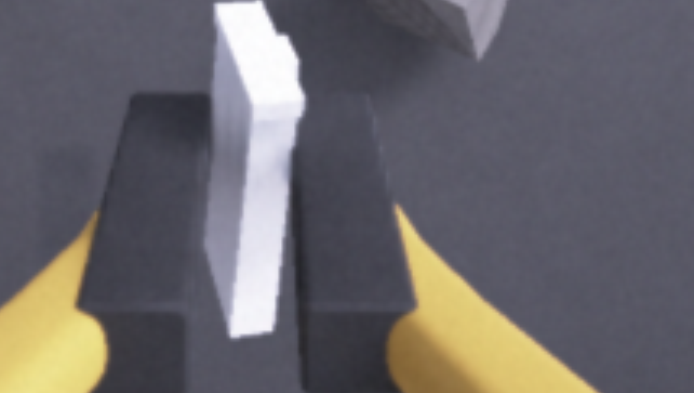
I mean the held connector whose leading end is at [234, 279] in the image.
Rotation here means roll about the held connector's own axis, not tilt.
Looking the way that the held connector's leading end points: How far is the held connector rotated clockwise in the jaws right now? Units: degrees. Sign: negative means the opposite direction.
-15

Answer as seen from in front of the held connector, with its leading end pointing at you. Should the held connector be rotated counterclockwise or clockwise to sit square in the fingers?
counterclockwise

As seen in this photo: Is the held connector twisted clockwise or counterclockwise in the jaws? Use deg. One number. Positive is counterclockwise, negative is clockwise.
15

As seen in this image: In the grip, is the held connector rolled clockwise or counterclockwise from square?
counterclockwise
